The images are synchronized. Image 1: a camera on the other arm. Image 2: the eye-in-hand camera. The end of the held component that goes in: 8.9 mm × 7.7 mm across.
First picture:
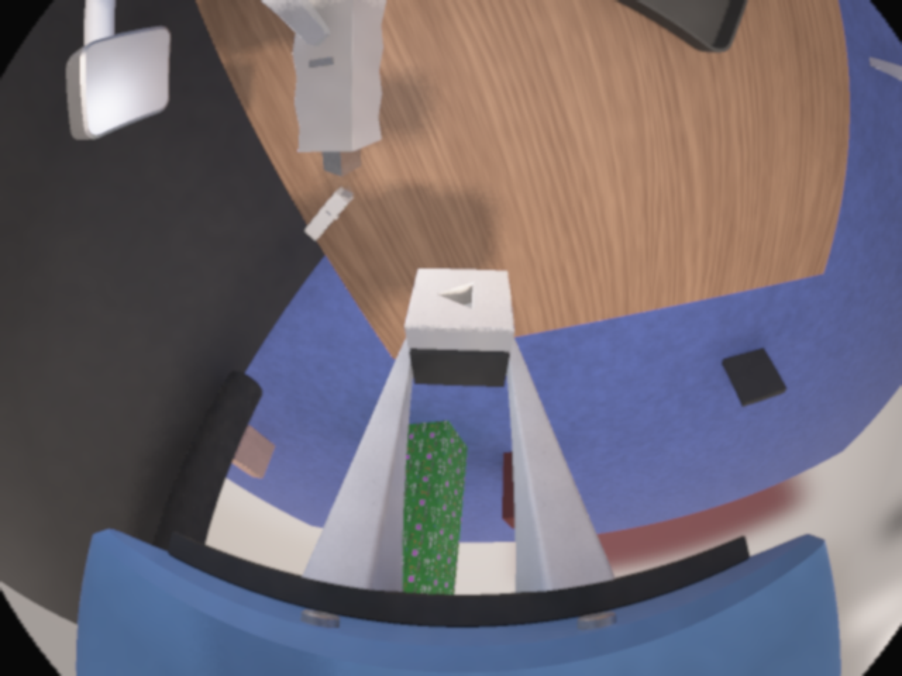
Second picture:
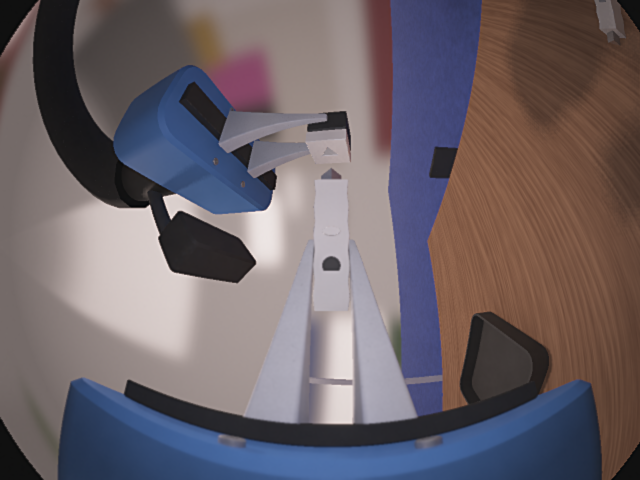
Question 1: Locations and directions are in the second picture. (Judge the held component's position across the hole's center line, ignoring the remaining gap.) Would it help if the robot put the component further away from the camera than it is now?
Yes
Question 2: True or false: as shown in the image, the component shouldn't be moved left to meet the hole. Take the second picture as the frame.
False
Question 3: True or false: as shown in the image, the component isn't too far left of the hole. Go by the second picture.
True
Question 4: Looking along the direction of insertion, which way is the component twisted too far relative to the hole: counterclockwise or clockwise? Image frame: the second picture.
clockwise
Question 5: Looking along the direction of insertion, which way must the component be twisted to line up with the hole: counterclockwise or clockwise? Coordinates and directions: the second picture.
counterclockwise
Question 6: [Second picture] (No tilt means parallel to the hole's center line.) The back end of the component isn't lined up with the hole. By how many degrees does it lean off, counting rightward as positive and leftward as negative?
+3°
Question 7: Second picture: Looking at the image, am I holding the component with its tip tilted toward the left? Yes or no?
Yes
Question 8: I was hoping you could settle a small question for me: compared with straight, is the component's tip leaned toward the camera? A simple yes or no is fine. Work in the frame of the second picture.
Yes
